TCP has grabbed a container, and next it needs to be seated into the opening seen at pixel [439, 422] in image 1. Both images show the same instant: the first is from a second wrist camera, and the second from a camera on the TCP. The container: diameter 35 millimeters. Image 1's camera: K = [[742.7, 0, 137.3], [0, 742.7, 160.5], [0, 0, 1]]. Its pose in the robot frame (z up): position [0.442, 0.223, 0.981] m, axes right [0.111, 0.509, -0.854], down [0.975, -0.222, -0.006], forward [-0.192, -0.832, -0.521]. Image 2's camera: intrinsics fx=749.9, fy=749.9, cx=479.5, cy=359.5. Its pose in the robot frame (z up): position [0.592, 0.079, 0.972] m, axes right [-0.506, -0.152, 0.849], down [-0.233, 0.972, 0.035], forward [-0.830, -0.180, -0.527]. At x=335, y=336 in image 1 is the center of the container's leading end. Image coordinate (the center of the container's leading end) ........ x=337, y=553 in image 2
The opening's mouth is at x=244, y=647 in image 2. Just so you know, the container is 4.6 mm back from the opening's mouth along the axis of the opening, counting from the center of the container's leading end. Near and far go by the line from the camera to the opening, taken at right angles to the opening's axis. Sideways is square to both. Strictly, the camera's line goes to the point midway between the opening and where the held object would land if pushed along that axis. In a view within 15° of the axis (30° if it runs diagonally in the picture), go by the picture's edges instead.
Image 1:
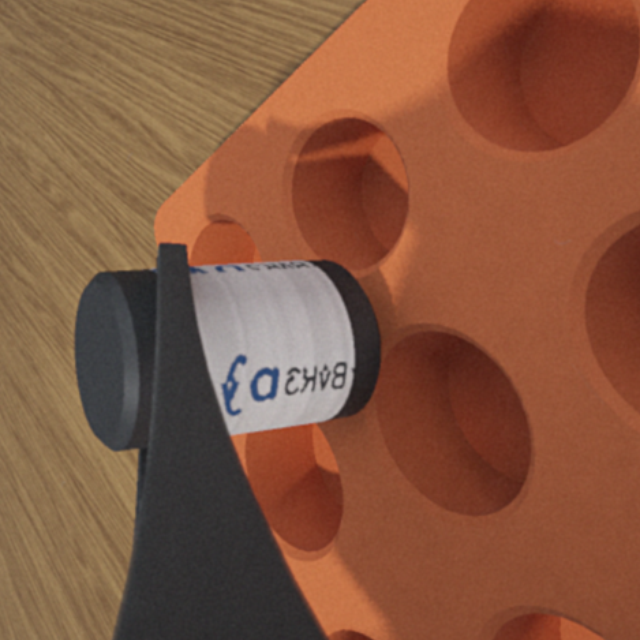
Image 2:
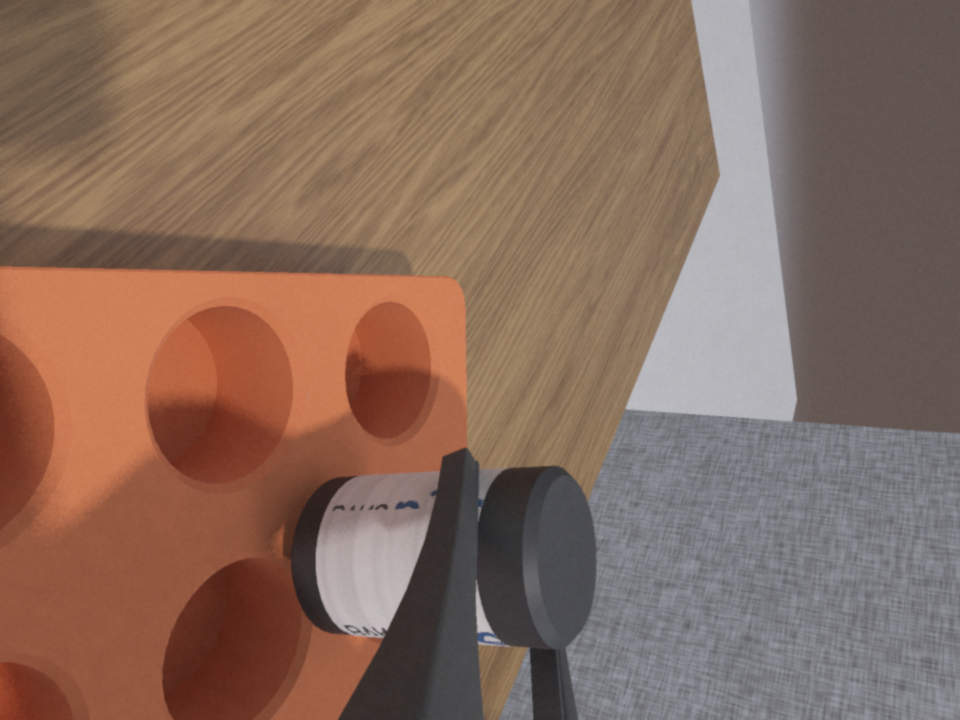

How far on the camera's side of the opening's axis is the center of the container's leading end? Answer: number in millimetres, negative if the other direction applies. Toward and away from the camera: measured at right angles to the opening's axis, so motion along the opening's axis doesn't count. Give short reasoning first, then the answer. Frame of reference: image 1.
Image 1: leading end at x=335, y=336, opening at x=439, y=422
Image 2: leading end at x=337, y=553, opening at x=244, y=647
Let g be the gap along the axis, d the offset away from image 1's camera, and s the offset downward in image 1
s ≈ -21.6 mm
In image 1 it looks 14.3 mm out along the axis: 0.64 g + 0.76 d + 0.07 s = 14.3
In image 2 it looks 11.2 mm out along the axis: 0.71 g - 0.32 d - 0.62 s = 11.2
Solving: g = 4.6 mm, d = 17.0 mm
Answer: -17.0

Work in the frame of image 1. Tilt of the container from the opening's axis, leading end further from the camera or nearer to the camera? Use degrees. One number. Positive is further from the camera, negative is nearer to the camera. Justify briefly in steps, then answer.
Leading end at x=335, y=336
50 mm back along its center line: x=132, y=356
If it were straight, that would be at x=151, y=366
The difference has a component of 19.8 px further from the camera
At about 2.6 px/mm, that's 19.8 / 2.6 = 7.6 mm
Its tail end leans asin(7.6 / 50) = 9° that way, so its leading end points nearer to the camera
Answer: -9

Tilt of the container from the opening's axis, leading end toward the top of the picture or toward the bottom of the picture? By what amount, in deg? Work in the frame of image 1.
down, 4 degrees

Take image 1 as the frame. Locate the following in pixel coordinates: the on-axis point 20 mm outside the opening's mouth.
x=372, y=441

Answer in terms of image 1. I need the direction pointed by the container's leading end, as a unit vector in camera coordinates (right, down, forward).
[0.93, 0.00, 0.37]

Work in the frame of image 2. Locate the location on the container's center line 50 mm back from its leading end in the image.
x=534, y=554

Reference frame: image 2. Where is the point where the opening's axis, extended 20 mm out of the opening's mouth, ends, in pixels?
x=314, y=671

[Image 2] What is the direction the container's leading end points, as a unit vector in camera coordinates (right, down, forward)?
[-0.88, 0.11, 0.46]

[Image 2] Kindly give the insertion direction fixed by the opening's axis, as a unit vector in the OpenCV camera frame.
[-0.85, -0.04, 0.53]

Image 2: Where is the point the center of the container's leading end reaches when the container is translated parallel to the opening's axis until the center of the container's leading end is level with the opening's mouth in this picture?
x=322, y=549

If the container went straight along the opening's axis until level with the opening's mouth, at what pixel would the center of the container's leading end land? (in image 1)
x=350, y=333
